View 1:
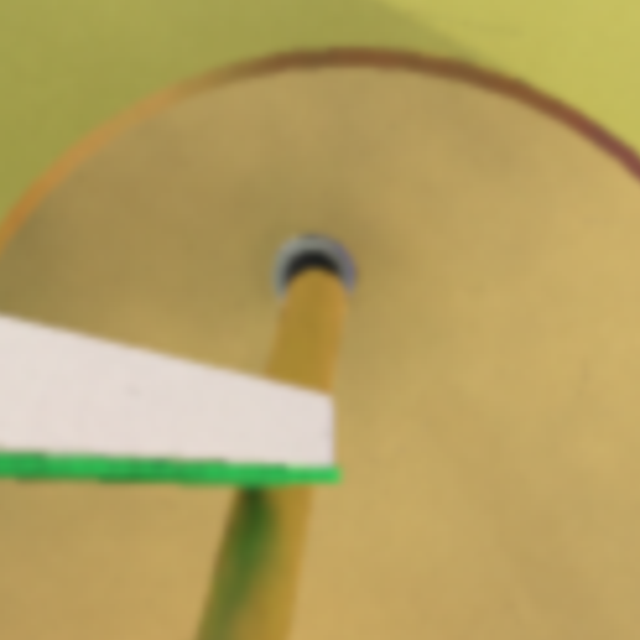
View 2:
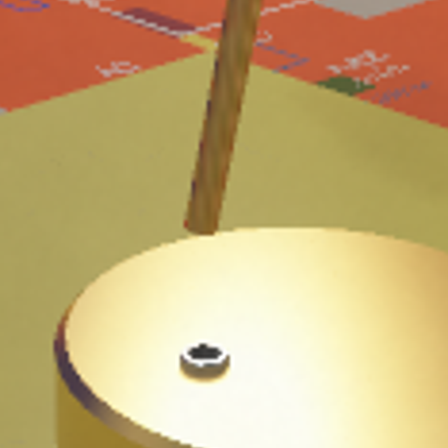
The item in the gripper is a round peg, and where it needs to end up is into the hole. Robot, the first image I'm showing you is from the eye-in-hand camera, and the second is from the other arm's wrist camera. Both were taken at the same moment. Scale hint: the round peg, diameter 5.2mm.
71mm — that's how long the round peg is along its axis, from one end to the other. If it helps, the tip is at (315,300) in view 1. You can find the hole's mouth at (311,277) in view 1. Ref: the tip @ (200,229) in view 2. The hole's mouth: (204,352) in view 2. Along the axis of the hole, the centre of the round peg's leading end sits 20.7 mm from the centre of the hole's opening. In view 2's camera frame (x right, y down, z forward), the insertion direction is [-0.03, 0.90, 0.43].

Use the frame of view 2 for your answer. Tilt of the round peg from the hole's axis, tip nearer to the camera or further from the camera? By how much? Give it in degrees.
5 degrees nearer
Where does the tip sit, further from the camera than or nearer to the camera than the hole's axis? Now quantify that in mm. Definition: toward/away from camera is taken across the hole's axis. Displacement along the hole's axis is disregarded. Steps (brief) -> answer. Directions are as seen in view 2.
Tip at (200,229), hole at (204,352)
Gap along the axis ≈ 20.7 mm
Pushed straight in, it lands at (197,347)
Its miss has a component of 4.8 px further from the camera
Scale that way ≈ 3.04 px/mm
Offset = 4.8 / 3.04 = 1.6 mm
=> 1.6 mm further
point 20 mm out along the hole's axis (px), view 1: (294,303)
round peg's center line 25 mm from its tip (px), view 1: (293,402)
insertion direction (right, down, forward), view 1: [0.05, -0.25, 0.97]
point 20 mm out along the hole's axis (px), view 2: (207,237)
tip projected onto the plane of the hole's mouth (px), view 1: (332,273)
